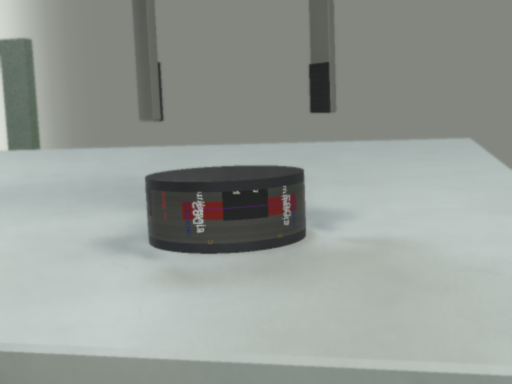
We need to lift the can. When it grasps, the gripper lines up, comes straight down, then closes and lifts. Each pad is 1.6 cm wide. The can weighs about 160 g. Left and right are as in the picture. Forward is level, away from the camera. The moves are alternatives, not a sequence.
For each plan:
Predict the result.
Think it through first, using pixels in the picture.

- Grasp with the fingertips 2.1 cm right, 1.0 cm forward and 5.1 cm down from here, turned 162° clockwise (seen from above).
Open fingertips: (229, 232) and (339, 205)
Their height above the table: 1.4 cm
Way in: clear.
The fingers overlap it by 2.1 cm from their tips.
They only catch its edge, so the first finger pushes it aside.
Answer: A finger catches its edge, and pushes it aside.

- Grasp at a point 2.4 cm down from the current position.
Open fingertips: (159, 175) and (320, 160)
Their height above the table: 4.1 cm
Way in: clear.
Between the pads: nothing. They close 0.6 cm short of it.
Answer: The fingers miss it, and close on air.
